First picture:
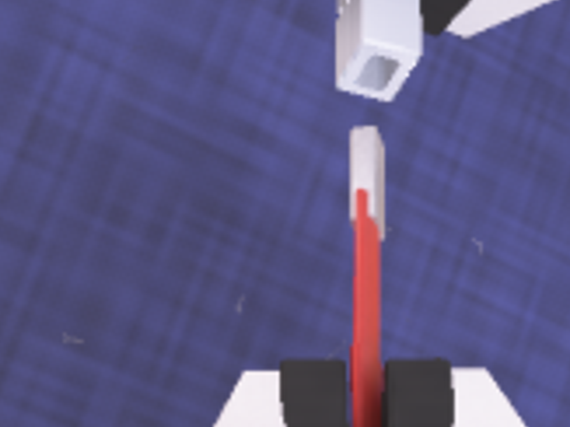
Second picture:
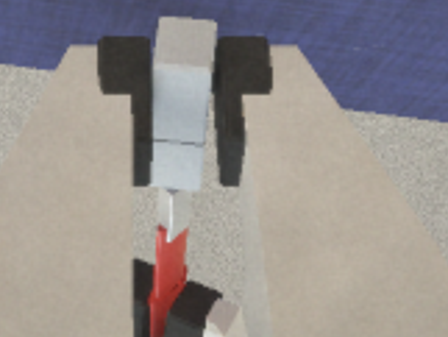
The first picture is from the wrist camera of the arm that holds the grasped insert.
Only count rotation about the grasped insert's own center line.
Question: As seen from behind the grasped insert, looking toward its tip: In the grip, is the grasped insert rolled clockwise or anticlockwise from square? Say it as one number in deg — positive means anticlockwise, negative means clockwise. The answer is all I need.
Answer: 17.0

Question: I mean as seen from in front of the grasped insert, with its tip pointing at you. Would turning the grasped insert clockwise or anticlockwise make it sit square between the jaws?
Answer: anticlockwise
